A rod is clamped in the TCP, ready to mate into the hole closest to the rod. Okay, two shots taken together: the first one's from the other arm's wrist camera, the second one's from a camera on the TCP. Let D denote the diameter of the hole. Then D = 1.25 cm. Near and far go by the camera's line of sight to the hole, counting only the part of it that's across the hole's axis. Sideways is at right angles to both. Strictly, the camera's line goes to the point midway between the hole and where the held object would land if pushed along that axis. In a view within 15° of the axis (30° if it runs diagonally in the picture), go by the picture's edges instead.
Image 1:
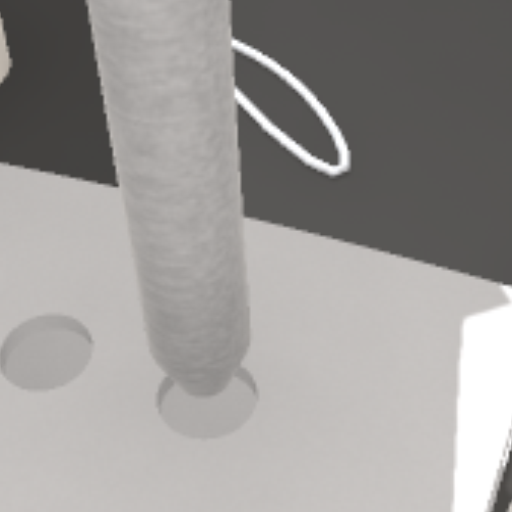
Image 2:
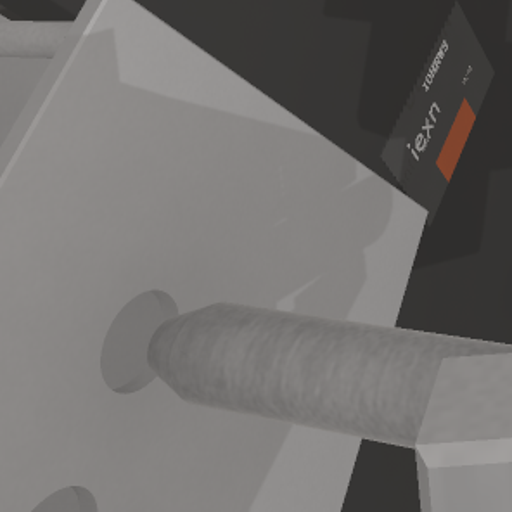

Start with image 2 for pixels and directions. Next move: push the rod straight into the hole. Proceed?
Yes. It's lined up and straight, so push it straight in.

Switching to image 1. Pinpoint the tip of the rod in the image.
(204, 374)

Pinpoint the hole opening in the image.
(207, 396)

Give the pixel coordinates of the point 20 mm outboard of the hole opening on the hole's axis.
(193, 289)

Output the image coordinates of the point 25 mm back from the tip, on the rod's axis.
(185, 228)

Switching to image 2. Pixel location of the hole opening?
(141, 340)

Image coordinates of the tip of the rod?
(168, 344)

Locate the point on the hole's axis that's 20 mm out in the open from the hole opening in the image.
(263, 361)

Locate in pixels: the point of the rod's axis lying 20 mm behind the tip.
(292, 366)

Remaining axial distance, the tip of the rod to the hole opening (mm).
5 mm

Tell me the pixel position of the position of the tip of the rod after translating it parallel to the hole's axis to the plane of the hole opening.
(141, 340)

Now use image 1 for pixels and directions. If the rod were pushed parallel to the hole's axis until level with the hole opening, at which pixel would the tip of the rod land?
(207, 396)
